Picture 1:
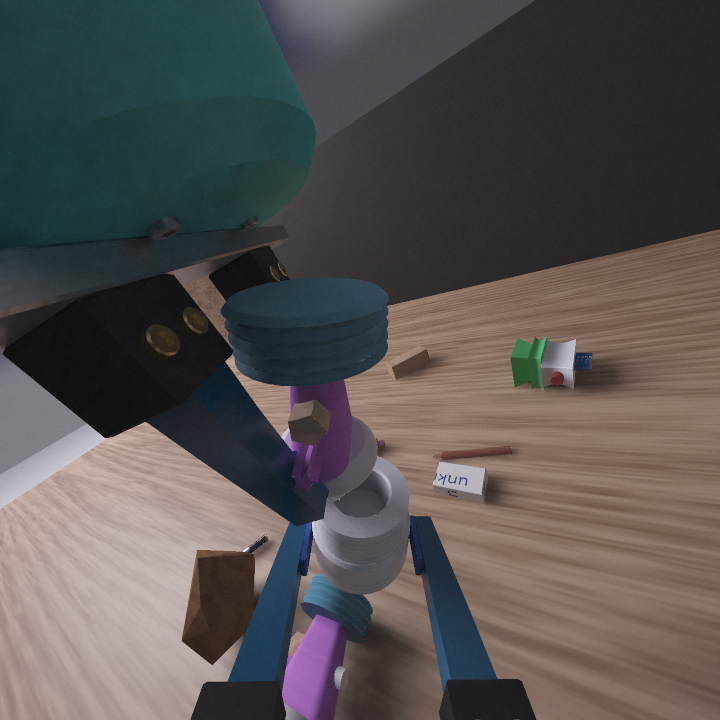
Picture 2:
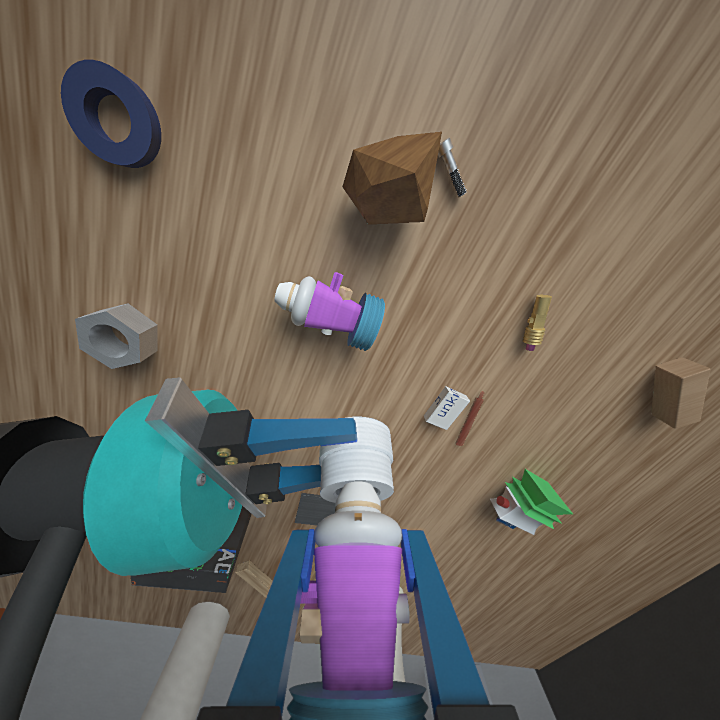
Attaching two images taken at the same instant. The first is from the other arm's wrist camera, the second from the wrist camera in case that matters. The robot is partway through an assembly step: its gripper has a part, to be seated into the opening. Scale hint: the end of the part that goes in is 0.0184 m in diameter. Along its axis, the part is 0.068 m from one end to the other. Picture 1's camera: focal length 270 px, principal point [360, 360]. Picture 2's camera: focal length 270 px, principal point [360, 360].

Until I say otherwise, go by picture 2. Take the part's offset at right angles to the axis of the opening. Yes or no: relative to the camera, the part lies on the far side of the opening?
No
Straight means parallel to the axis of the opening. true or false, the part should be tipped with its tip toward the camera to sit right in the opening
true
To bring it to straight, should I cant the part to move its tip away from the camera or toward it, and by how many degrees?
Tip toward the camera, 2°
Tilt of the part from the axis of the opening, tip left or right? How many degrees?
2 degrees right
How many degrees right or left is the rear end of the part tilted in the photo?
2° left.
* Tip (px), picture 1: [330, 485]
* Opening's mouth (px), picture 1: [361, 489]
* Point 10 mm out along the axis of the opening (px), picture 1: [361, 468]
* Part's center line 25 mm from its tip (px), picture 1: [324, 432]
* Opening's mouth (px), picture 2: [357, 493]
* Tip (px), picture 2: [358, 487]
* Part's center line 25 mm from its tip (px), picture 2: [357, 559]
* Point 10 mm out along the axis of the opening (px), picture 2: [357, 518]
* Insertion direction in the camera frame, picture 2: [-0.03, -0.73, 0.69]
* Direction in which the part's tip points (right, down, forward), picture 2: [0.00, -0.70, 0.71]
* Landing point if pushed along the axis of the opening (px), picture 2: [358, 485]
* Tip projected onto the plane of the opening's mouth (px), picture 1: [330, 487]
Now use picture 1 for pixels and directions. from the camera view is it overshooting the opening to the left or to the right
to the left
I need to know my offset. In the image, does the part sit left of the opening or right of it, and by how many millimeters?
Left of it, 10.7 mm
